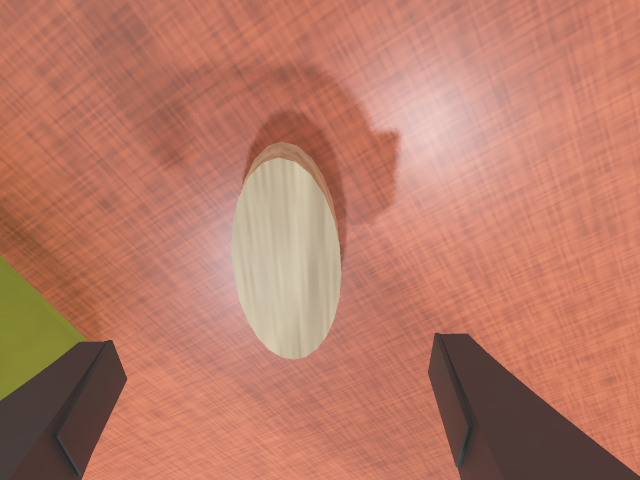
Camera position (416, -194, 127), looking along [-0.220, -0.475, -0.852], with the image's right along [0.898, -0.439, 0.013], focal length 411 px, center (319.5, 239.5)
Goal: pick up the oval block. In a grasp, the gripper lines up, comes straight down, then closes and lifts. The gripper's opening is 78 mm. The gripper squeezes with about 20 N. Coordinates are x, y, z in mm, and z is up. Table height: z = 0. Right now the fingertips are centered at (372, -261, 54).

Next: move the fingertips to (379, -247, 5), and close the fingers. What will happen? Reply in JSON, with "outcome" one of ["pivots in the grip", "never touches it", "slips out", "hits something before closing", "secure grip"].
{"outcome": "secure grip"}

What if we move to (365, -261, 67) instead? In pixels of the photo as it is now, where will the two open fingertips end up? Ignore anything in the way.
(74, 412) and (414, 404)

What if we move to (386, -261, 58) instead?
(159, 353) and (489, 346)
